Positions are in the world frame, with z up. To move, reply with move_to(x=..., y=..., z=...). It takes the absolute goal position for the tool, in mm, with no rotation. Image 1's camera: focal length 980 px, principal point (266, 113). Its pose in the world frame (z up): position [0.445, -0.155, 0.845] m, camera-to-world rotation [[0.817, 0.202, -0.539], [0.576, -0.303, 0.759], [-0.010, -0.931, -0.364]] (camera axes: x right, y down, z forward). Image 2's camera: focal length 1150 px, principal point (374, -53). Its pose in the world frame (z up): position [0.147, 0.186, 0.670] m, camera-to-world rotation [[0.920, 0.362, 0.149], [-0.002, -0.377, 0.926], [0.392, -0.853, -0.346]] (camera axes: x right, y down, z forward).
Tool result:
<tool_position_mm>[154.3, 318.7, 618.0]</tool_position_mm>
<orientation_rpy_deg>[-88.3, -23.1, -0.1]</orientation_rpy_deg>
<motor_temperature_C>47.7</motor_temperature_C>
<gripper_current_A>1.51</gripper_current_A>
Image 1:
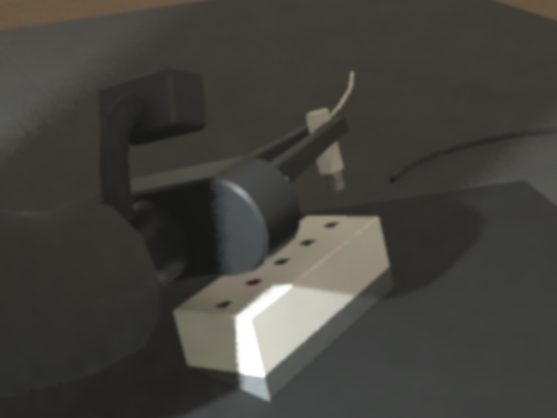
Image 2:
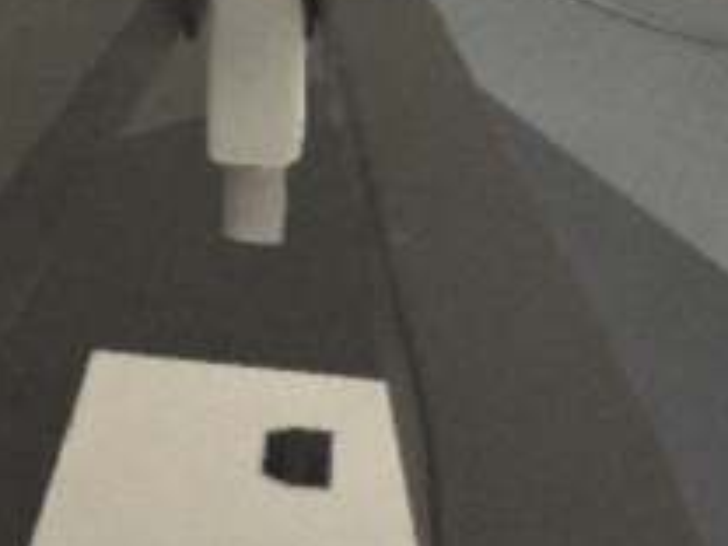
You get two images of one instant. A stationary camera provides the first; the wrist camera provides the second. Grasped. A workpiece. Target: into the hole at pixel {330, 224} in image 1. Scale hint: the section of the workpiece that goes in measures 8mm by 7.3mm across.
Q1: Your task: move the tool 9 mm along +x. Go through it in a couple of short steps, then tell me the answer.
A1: Now at [154.3, 318.7, 618.0]
Move by [9.0, 0.0, 0.0]
x: 154.3 + 9.0 = 163.3
y: 318.7 + 0.0 = 318.7
z: 618.0 + 0.0 = 618.0
=> move_to(x=163.3, y=318.7, z=618.0)
